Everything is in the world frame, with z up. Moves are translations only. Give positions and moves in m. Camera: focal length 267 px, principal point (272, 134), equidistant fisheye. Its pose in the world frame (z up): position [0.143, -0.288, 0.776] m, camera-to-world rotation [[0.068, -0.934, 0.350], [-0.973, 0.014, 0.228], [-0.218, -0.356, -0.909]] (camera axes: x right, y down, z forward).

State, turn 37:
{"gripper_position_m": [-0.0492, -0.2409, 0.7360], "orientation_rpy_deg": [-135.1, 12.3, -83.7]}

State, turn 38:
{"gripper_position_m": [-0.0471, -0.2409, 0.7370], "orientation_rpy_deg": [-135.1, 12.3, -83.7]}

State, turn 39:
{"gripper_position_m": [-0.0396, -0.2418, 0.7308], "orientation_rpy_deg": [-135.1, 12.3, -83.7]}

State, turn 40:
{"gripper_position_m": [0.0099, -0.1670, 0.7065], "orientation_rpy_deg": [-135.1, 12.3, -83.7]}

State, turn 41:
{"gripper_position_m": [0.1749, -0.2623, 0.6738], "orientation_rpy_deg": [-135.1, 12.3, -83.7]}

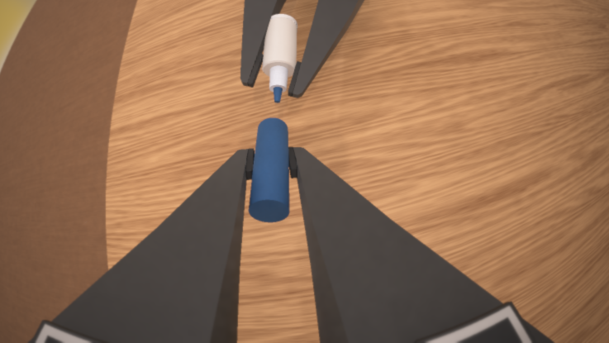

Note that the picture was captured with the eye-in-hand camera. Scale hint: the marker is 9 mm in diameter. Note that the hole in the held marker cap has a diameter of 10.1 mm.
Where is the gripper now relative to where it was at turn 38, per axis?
[0.2220, -0.0214, -0.0632]

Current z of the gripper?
0.6738 m

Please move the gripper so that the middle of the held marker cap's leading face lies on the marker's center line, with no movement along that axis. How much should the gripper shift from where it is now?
[0.0002, -0.0002, -0.0042]

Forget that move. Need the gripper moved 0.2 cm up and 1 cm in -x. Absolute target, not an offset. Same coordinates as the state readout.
[0.1649, -0.2623, 0.6758]
